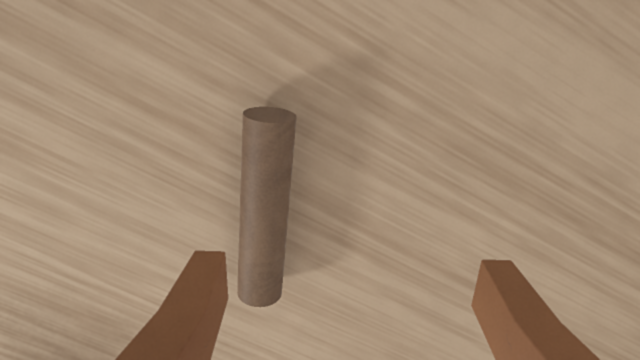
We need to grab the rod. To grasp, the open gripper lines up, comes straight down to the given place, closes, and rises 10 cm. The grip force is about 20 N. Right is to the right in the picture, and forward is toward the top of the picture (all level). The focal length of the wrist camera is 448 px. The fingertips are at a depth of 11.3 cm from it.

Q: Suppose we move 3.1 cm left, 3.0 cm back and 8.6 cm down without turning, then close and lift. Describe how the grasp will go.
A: It's held firmly, and lifts cleanly.

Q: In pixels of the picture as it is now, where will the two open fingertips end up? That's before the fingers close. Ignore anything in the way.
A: [200, 212] and [339, 217]

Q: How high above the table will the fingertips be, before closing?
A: 1.2 cm

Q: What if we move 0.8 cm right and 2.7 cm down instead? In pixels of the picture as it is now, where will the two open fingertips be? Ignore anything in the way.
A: [271, 222] and [476, 228]
